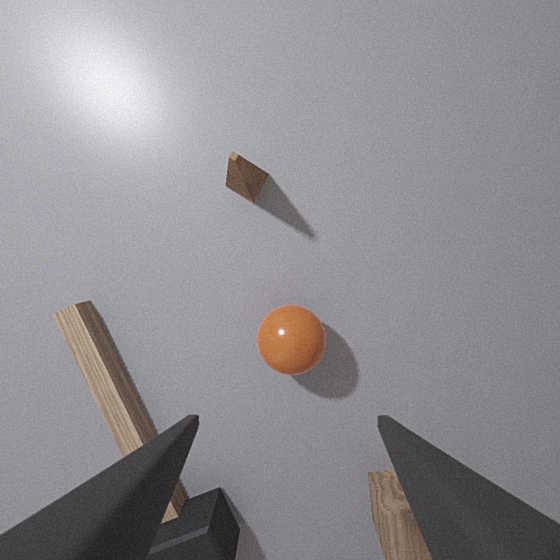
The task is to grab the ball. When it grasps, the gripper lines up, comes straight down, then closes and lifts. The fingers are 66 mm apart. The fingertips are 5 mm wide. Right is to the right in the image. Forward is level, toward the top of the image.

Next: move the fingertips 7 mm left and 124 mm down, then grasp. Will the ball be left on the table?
Yes
